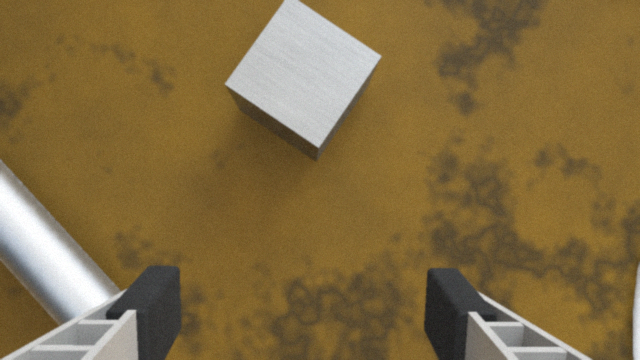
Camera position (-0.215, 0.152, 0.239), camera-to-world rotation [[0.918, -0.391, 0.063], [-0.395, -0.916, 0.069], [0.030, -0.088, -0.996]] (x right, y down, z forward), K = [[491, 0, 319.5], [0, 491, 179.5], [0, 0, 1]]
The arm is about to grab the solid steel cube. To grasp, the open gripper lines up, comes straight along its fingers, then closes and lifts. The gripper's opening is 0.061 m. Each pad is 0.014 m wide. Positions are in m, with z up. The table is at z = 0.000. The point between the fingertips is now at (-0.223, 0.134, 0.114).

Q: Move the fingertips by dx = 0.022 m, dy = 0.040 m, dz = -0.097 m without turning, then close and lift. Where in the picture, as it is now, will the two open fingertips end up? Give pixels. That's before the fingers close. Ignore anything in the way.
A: (246, 163) and (380, 165)

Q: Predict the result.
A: It slips out as the fingers close.

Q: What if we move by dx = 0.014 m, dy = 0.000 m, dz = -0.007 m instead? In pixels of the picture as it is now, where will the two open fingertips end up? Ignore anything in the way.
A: (237, 272) and (466, 274)

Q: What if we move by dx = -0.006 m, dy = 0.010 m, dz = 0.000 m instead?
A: (143, 271) and (387, 273)

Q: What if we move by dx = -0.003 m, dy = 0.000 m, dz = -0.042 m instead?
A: (203, 283) and (386, 284)
